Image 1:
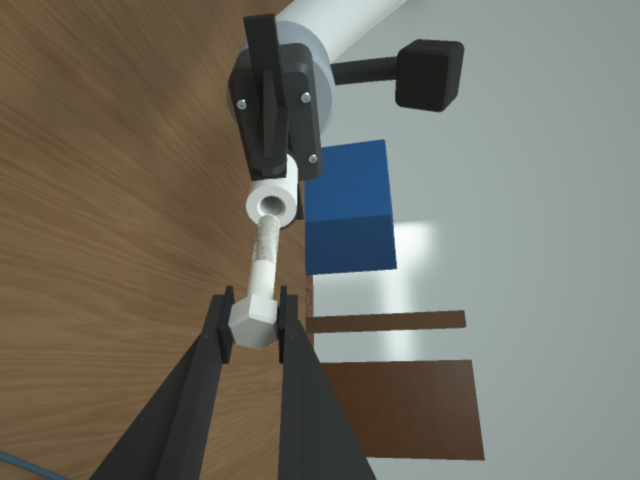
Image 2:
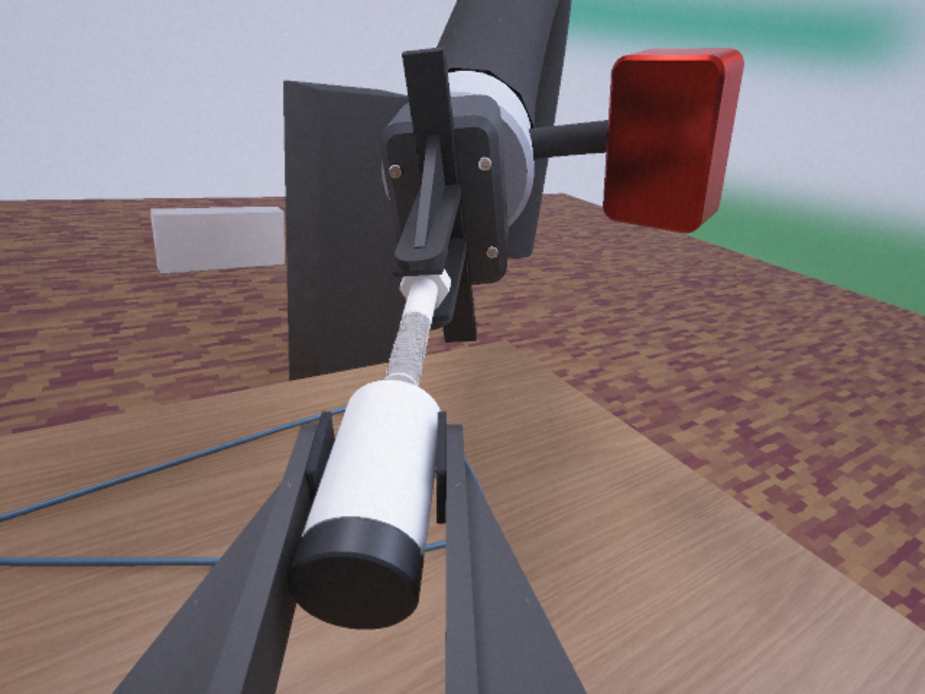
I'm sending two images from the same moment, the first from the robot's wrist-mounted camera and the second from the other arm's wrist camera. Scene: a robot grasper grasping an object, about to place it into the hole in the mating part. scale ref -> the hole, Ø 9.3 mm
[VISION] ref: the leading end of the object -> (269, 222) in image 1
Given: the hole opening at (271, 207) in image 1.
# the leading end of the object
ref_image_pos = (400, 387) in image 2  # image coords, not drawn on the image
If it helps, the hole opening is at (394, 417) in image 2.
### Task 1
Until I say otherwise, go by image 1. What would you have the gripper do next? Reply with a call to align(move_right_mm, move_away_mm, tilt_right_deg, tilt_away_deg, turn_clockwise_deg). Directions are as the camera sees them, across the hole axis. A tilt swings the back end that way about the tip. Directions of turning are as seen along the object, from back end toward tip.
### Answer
align(0.2, -0.4, 0, 0, 0)
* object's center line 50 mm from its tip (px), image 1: (255, 326)
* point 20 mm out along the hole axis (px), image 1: (267, 237)
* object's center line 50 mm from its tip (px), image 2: (426, 282)
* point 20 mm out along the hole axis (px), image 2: (407, 360)
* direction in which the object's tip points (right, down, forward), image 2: [-0.06, 0.56, -0.83]
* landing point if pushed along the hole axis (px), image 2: (392, 418)
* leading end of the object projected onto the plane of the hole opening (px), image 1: (270, 208)
